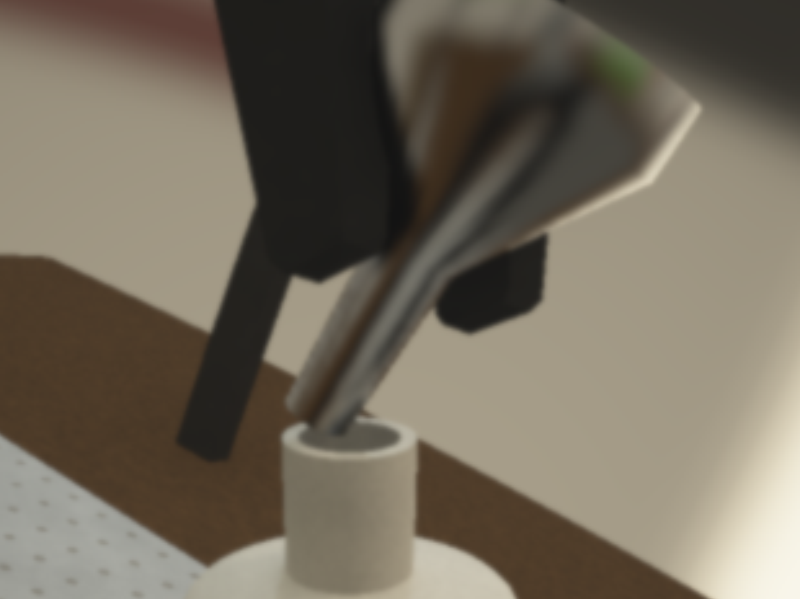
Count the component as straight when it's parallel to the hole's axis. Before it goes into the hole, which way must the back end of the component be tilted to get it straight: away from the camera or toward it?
The back end must be tilted 7° away from the camera.

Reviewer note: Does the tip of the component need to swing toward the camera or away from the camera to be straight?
The tip needs to swing 7° toward the camera.

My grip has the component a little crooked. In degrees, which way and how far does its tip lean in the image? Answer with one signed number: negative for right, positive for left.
29°

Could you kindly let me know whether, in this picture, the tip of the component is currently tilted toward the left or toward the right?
The tip is tilted toward the left.

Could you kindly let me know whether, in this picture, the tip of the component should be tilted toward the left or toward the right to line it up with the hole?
The tip should be tilted toward the right.

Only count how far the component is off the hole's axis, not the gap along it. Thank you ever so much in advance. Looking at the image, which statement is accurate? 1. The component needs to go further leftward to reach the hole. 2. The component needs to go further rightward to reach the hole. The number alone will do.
2
